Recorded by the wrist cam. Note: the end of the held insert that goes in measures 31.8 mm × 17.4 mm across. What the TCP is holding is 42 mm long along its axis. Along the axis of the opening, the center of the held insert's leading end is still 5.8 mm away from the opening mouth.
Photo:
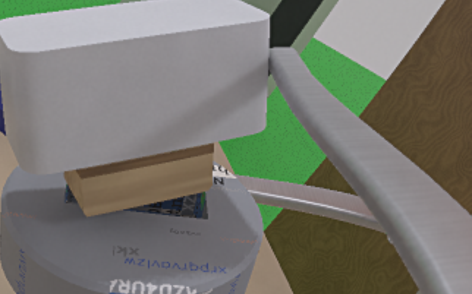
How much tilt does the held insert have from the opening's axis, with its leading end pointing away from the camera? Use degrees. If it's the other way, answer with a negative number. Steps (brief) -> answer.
If it were straight, the held insert would be seen about 55° from end-on
It's seen about 60° from end-on
Its tail end leans 60 - 55 = 5° away from the camera, so its leading end points towards the camera
Answer: -5
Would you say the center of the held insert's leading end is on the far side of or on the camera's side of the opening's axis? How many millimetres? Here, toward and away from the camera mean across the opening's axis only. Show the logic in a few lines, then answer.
Leading end at [137, 187], opening at [136, 186]
Gap along the axis ≈ 5.8 mm
Pushed straight in, it lands at [134, 206]
Its miss has a component of 20.2 px towards the camera
Scale that way ≈ 2.31 px/mm
Offset = 20.2 / 2.31 = 8.7 mm
Answer: 8.7 mm to the camera's side
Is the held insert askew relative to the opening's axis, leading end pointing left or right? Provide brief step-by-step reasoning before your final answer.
Leading end at [137, 187]
30 mm back along its center line: [133, 71]
If it were straight, that would be at [155, 77]
The difference has a component of 22.4 px left
At about 4.49 px/mm, that's 22.4 / 4.49 = 5.0 mm
Its tail end leans asin(5.0 / 30) = 10° that way, so its leading end points right
Answer: right
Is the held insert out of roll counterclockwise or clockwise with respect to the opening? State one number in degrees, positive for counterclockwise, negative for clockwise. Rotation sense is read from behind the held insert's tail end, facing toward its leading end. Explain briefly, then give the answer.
Across its leading end, its midline runs from [77, 199] to [194, 175]
Matched to the opening, that would run from [75, 188] to [199, 186]
So it's rolled about 21° counterclockwise
Answer: 21
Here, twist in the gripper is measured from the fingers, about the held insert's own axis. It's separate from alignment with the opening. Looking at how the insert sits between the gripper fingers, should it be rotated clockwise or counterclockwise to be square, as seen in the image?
Clockwise
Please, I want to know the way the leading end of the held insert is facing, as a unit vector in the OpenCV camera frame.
[0.05, 0.95, 0.32]
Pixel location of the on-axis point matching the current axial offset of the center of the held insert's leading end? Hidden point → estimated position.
[140, 168]
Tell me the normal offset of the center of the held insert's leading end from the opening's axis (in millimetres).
8.7
